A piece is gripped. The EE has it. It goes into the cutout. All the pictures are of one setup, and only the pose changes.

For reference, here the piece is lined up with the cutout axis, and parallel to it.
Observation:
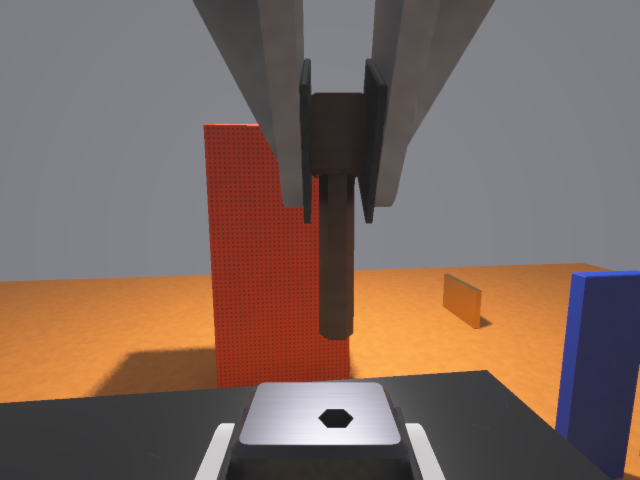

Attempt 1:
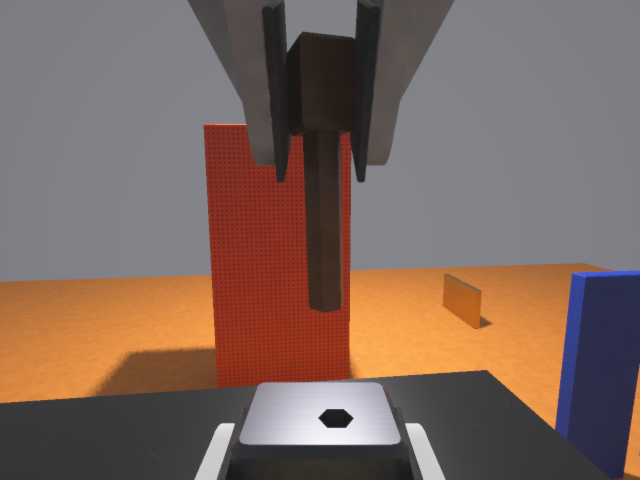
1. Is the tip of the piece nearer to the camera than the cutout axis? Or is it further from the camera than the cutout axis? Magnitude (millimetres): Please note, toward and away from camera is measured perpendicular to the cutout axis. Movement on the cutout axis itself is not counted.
nearer, 4.0 mm

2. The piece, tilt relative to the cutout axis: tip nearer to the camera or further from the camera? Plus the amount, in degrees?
further, 6°
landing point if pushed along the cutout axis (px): [326, 428]
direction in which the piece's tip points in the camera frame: [0.03, 0.98, 0.17]

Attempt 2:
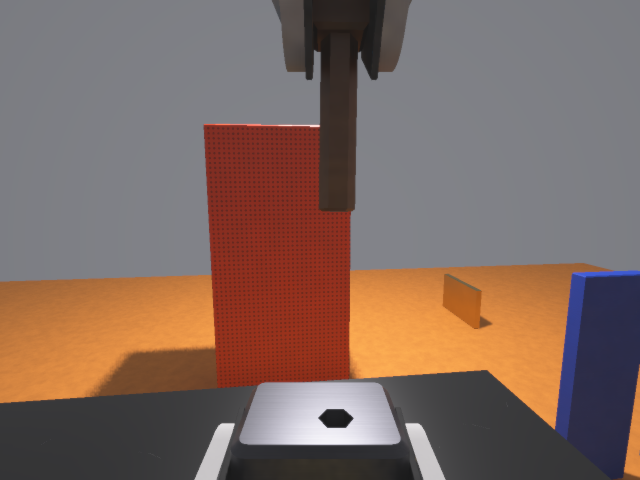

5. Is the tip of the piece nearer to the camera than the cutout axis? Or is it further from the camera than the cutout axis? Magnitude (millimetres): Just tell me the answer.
nearer, 1.6 mm

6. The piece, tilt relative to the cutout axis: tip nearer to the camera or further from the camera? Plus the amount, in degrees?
nearer, 2°
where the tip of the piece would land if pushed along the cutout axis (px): [336, 421]
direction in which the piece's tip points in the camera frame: [-0.01, 1.00, 0.05]

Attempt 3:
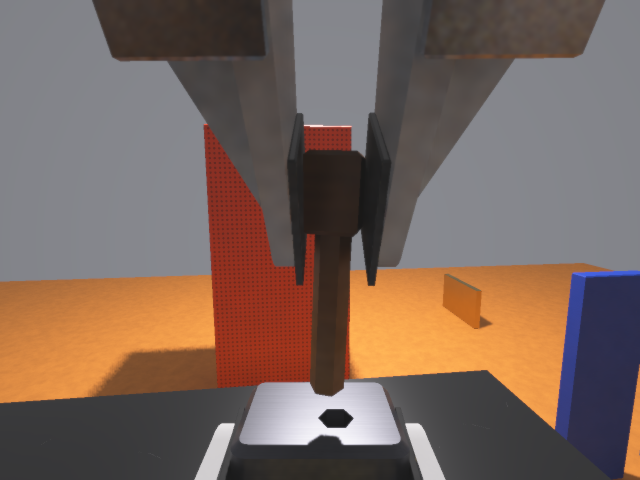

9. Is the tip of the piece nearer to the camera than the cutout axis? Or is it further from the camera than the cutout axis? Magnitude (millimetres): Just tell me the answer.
nearer, 1.1 mm

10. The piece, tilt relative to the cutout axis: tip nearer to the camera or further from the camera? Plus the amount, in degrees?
further, 6°
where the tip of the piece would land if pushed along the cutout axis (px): [326, 420]
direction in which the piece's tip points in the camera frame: [-0.04, 0.98, 0.18]
